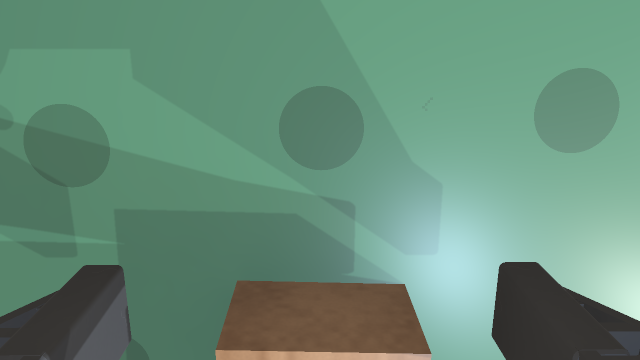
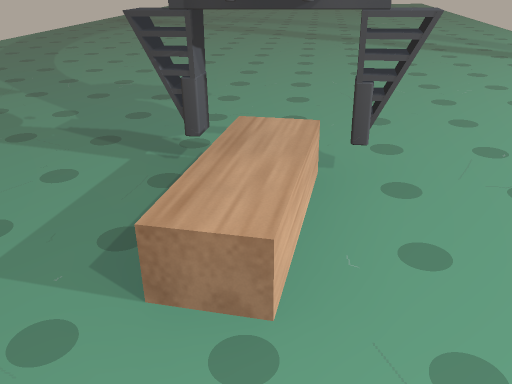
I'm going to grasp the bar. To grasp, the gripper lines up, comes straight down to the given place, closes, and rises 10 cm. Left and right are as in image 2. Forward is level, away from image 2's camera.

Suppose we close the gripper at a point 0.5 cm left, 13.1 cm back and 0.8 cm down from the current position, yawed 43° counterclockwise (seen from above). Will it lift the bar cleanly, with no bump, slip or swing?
No.
